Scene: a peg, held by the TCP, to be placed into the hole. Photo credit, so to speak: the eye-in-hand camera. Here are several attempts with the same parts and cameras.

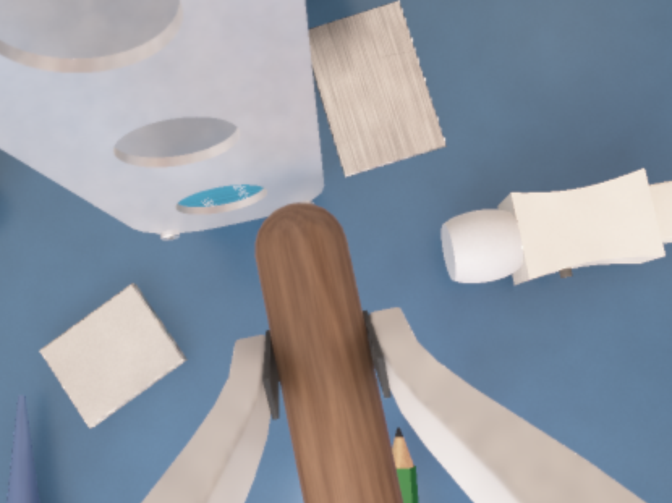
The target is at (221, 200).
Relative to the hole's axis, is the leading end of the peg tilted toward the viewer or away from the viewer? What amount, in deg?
0°
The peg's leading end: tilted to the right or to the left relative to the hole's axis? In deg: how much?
0°

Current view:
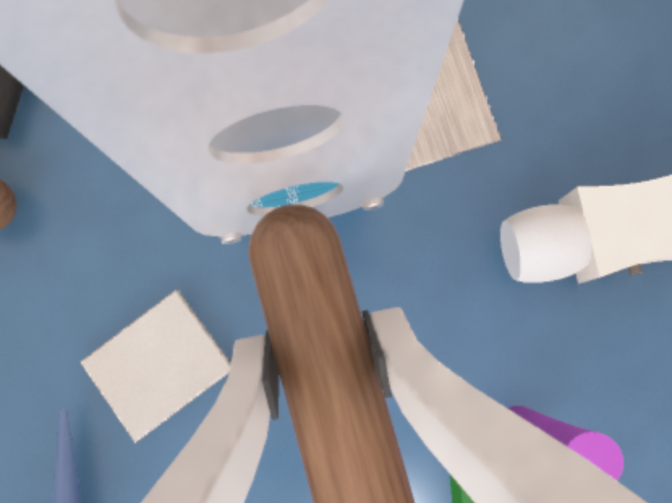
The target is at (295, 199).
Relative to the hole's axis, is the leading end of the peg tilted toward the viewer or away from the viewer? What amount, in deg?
0°
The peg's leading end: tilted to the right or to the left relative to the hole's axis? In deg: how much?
left, 3°

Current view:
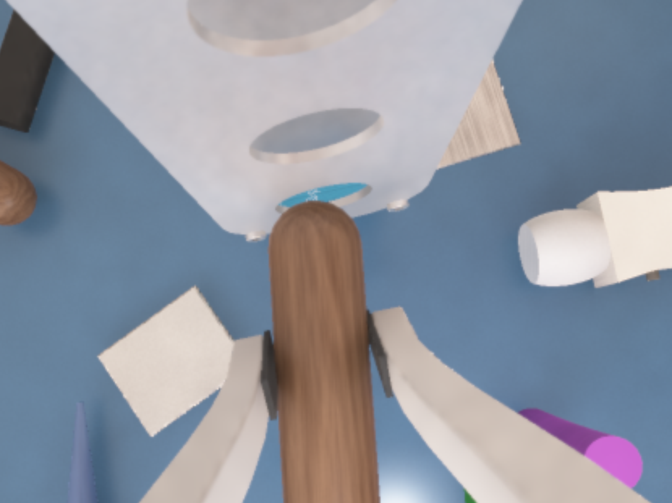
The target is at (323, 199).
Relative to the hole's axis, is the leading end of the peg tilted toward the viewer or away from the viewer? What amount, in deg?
toward, 1°
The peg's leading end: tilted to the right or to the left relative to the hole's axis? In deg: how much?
right, 8°
